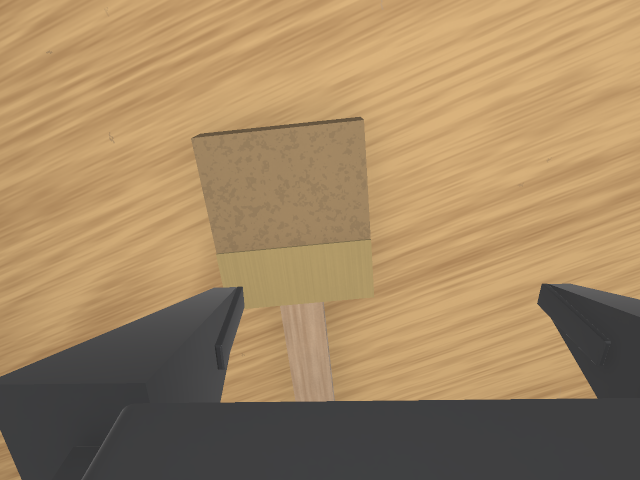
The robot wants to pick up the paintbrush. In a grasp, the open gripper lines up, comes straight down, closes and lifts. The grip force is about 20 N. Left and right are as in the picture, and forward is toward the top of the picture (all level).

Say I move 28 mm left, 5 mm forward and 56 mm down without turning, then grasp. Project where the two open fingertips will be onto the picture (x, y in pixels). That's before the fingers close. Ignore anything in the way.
(195, 211) and (395, 209)

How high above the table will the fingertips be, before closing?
8 mm

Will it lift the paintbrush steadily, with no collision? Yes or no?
Yes

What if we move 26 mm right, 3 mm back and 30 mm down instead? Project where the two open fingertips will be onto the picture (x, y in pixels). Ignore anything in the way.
(338, 259) and (569, 257)

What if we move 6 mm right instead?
(267, 297) and (561, 294)

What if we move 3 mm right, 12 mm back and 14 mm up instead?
(249, 369) and (568, 366)

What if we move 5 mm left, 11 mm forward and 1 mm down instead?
(223, 255) and (527, 252)

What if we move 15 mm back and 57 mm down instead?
(270, 257) and (459, 255)
